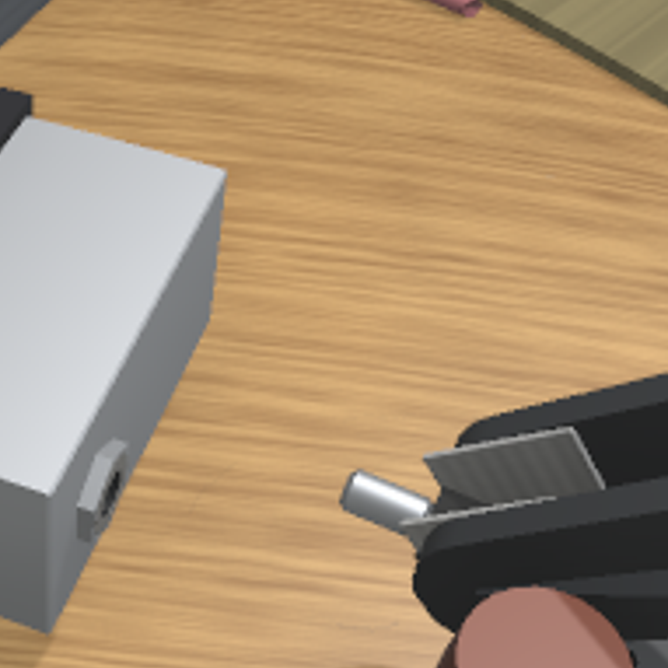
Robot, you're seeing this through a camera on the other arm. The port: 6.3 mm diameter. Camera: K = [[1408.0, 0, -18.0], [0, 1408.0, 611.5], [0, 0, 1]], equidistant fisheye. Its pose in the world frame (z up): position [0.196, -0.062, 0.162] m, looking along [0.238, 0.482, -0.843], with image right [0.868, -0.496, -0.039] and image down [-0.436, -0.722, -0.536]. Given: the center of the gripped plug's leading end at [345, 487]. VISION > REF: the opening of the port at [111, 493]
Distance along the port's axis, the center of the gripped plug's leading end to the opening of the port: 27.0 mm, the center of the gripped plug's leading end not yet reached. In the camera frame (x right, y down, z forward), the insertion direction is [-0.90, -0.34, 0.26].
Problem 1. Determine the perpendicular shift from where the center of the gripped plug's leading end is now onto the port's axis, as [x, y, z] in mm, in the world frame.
[-7.6, -5.3, -4.7]
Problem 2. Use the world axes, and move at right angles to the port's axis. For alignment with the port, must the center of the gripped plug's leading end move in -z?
yes
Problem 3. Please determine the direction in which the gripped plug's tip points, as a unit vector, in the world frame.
[-0.52, 0.85, 0.00]
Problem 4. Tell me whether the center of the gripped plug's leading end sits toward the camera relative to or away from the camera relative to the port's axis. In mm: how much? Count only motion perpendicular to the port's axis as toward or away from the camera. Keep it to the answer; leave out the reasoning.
away, 1.9 mm
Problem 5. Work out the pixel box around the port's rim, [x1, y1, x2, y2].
[101, 470, 120, 517]
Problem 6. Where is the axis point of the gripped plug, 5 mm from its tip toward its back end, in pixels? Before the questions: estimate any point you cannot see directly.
[383, 503]
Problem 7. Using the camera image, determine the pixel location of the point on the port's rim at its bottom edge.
[103, 517]
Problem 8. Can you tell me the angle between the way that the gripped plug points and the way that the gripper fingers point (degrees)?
41 deg
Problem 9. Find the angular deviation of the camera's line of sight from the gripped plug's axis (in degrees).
85 deg
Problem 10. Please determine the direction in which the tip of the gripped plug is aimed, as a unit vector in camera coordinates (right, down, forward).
[-0.87, -0.39, 0.28]
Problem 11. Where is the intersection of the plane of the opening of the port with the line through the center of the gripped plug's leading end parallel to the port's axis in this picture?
[140, 417]
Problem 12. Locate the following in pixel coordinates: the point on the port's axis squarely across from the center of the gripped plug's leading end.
[317, 566]
